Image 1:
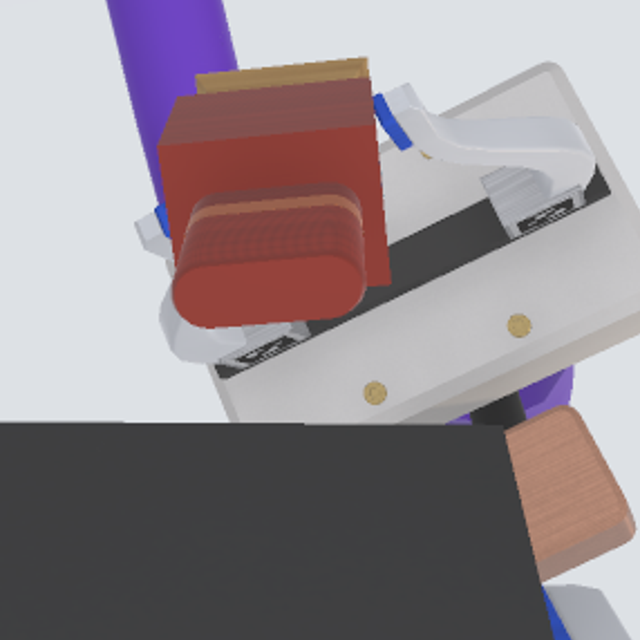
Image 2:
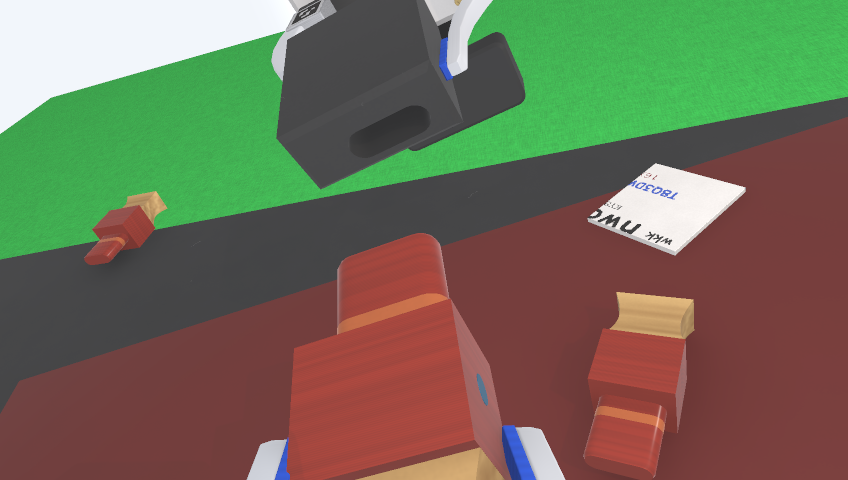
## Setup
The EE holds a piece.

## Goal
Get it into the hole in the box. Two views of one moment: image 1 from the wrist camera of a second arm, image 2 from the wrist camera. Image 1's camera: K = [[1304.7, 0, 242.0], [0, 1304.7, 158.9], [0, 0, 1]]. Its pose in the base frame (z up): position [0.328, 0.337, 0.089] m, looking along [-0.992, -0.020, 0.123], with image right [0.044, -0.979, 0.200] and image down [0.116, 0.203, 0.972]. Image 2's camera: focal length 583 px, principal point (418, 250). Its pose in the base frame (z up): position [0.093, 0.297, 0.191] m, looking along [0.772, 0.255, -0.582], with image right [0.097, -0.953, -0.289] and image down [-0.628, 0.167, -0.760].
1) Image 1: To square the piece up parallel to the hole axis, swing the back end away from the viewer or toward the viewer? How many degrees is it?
0°

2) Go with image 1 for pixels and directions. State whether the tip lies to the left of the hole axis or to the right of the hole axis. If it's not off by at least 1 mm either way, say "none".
Left

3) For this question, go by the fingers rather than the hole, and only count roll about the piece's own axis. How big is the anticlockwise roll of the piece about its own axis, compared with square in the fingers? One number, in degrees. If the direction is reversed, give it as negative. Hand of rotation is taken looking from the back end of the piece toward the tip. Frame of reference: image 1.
22

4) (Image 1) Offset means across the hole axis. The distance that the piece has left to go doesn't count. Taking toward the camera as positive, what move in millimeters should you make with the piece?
1.6 mm

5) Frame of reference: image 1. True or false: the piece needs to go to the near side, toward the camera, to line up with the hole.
True

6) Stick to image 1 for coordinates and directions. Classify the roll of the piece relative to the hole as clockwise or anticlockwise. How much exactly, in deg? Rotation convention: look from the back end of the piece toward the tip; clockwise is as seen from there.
5° clockwise

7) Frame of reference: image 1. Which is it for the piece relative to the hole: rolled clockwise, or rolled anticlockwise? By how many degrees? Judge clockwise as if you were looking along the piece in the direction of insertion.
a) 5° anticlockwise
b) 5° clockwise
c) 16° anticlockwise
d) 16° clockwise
b

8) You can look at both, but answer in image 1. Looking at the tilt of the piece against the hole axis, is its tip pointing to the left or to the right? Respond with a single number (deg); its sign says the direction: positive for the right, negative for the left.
0

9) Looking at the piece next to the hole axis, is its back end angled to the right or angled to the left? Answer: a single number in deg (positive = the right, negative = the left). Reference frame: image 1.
0

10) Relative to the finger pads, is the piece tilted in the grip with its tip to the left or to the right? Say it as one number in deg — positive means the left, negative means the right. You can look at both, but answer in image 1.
2
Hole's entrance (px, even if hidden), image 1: (274, 501)
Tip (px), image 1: (267, 292)
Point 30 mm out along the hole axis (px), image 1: (286, 335)
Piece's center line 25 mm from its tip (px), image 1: (275, 214)
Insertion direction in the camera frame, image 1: [-0.07, 0.32, -0.95]
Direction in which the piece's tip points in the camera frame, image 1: [-0.06, 0.31, -0.95]
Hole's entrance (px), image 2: (389, 132)
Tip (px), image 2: (388, 256)
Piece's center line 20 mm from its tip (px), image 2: (394, 336)
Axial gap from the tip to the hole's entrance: 43.4 mm
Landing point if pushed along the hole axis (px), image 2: (377, 133)
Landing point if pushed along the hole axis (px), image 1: (241, 515)
